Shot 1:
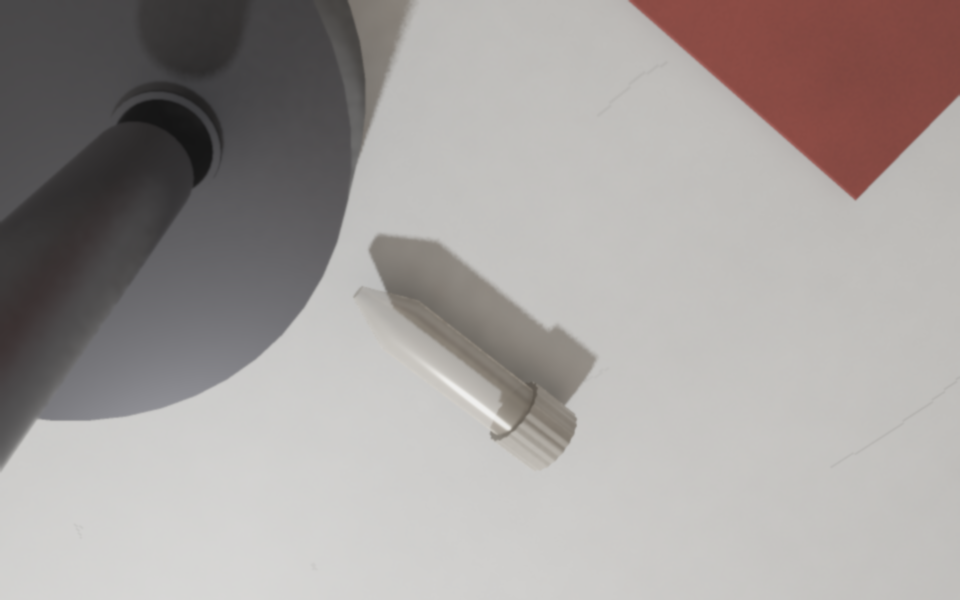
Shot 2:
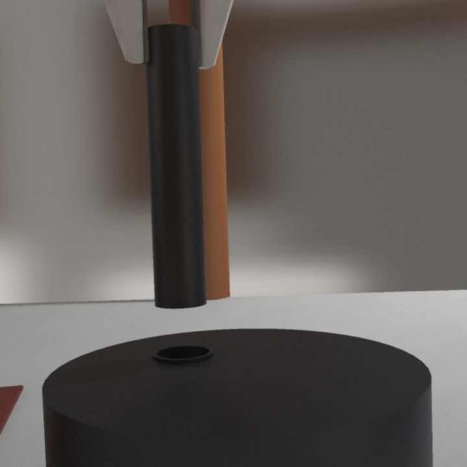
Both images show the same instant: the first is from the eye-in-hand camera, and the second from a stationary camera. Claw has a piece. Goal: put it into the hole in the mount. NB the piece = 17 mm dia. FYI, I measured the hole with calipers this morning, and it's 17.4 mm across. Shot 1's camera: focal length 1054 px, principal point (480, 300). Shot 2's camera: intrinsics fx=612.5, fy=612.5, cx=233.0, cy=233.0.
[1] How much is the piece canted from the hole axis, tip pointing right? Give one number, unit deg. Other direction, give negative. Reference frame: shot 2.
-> 0
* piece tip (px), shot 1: (140, 173)
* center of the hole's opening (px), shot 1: (163, 147)
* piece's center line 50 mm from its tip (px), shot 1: (30, 296)
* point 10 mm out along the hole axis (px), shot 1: (149, 164)
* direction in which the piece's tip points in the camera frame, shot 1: [-0.04, -0.40, 0.92]
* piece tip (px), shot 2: (180, 304)
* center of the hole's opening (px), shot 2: (183, 352)
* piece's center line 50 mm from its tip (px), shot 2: (175, 151)
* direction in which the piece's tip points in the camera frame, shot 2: [0.03, 1.00, 0.06]
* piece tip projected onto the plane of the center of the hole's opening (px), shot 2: (182, 352)
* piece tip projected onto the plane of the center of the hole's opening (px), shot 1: (163, 146)
